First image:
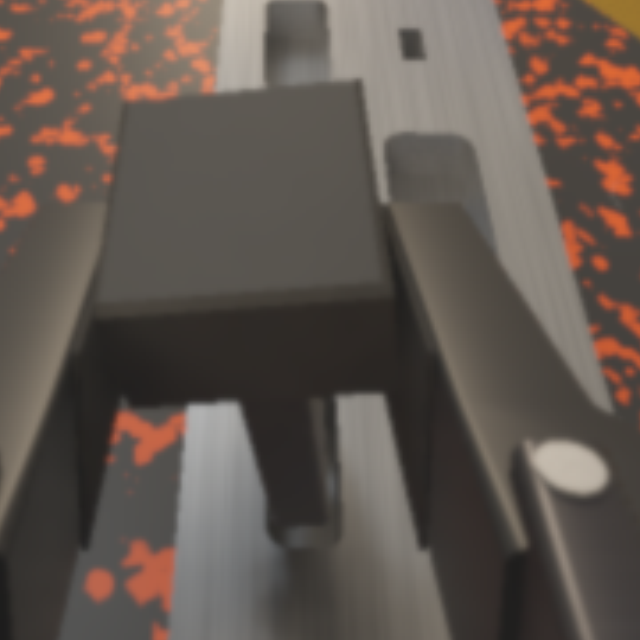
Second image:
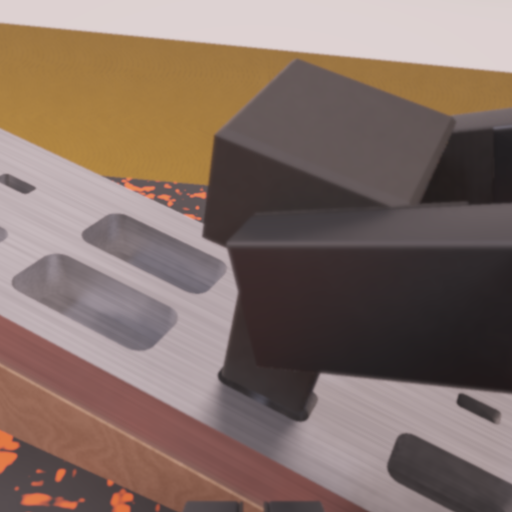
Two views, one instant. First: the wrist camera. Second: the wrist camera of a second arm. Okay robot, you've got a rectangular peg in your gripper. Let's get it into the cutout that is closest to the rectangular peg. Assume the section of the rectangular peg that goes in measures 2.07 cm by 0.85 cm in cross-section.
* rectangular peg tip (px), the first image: (298, 452)
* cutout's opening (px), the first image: (303, 461)
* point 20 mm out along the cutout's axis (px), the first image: (309, 400)
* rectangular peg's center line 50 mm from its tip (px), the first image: (256, 260)
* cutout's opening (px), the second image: (268, 387)
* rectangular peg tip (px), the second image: (267, 381)
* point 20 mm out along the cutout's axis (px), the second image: (290, 324)
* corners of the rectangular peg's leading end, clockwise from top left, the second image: (235, 350), (315, 387), (301, 414), (219, 375)
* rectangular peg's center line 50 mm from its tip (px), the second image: (321, 203)
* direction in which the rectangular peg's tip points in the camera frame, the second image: [-0.16, 0.62, 0.77]
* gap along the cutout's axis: 2.5 mm
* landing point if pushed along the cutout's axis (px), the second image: (265, 388)
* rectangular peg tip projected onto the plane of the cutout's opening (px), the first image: (297, 459)
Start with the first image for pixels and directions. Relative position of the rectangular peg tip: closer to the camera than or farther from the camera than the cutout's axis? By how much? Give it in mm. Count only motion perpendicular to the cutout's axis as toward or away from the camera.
farther, 0.3 mm
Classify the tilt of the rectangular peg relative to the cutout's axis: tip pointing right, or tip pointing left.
right
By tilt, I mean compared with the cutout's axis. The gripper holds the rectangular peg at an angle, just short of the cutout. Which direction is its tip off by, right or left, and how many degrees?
Right, 8 degrees
